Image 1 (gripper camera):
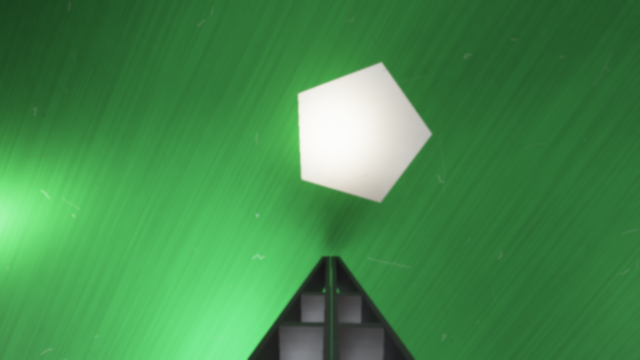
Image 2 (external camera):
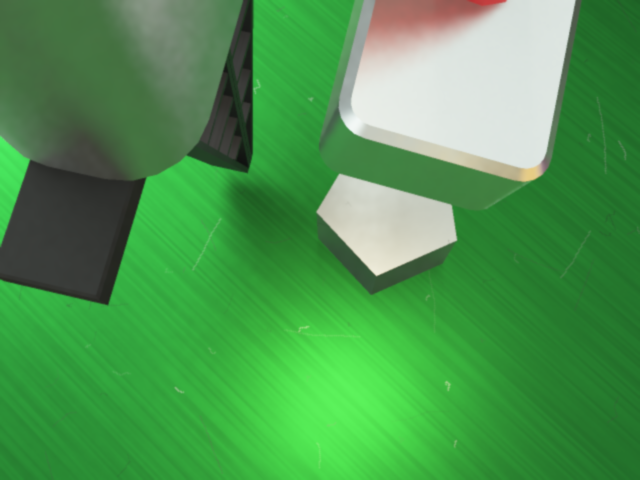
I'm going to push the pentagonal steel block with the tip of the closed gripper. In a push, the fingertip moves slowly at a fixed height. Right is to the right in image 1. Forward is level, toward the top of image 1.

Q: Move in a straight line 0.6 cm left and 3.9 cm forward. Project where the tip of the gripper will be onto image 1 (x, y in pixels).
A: (313, 162)

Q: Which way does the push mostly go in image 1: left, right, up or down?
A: up

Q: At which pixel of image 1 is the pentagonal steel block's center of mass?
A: (354, 135)

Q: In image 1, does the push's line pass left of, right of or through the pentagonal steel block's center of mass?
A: Left of it

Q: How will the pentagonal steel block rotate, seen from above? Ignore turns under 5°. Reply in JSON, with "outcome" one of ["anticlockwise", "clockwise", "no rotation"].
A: {"outcome": "clockwise"}

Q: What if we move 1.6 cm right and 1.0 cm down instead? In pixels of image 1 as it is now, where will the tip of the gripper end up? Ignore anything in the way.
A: (370, 258)
